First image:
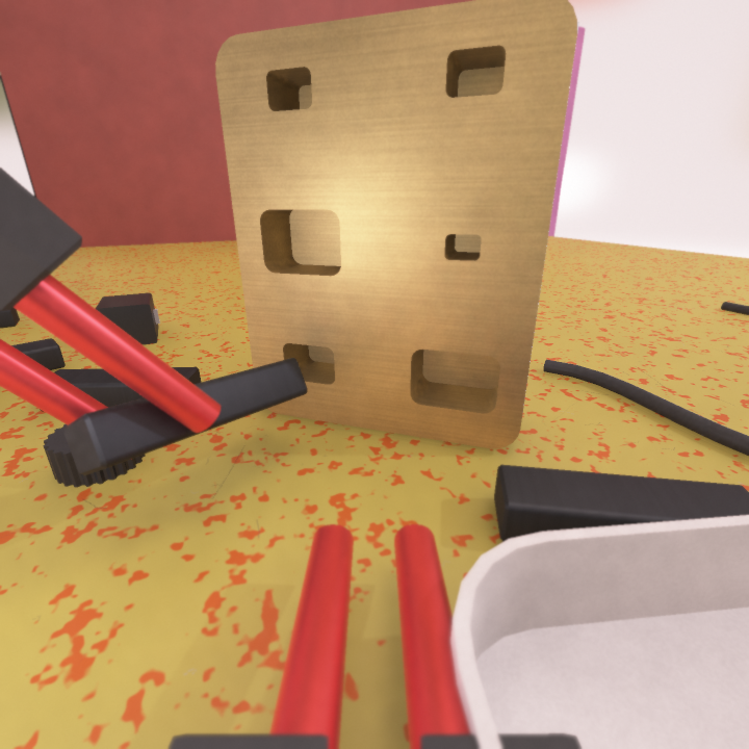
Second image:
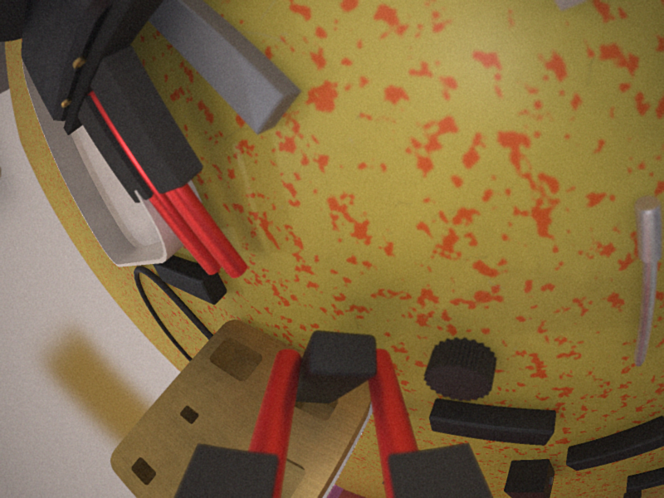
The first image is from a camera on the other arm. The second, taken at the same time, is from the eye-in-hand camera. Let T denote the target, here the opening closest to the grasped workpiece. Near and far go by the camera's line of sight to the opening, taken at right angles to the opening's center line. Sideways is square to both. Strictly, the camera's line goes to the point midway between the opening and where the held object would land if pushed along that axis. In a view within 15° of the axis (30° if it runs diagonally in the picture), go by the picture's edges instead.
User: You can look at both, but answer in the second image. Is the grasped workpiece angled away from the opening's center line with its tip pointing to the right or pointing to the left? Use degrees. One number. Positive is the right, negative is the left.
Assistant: -10
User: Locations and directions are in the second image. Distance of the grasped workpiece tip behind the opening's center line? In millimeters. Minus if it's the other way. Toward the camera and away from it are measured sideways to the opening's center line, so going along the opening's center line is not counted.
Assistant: 0.0
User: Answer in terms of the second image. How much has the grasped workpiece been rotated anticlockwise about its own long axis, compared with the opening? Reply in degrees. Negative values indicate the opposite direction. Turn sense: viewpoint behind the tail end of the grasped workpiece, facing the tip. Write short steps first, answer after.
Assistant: Across its tip, its midline runs from (294, 388) to (330, 390)
Matched to the opening, that would run from (296, 380) to (328, 398)
So it's rolled about 28° anticlockwise
So: 28
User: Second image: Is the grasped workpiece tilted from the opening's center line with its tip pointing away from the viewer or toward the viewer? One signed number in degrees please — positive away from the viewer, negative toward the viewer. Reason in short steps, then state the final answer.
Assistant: Tip at (312, 389)
50 mm back along its center line: (333, 366)
If it were straight, that would be at (300, 335)
The difference has a component of 33.0 px toward the viewer
At about 2.41 px/mm, that's 33.0 / 2.41 = 13.7 mm
Its tail end leans asin(13.7 / 50) = 16° that way, so its tip points away from the viewer
So: 16
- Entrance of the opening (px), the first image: (308, 364)
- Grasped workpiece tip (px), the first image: (286, 381)
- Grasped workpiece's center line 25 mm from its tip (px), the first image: (227, 400)
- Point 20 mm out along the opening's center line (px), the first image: (283, 383)
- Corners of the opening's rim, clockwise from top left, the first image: (282, 342), (333, 348), (335, 385), (285, 378)
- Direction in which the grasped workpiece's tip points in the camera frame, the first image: [0.60, -0.23, 0.77]
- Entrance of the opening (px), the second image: (315, 401)
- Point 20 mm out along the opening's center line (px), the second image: (312, 388)
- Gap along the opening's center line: 17.8 mm
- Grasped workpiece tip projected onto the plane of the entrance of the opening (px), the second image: (315, 402)
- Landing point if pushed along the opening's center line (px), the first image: (308, 363)
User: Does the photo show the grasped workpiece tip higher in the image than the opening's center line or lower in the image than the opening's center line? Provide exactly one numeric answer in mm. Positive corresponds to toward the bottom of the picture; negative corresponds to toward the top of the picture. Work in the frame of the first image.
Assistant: 0.0
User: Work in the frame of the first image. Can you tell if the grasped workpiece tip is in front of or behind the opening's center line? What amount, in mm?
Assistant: 0.0 mm
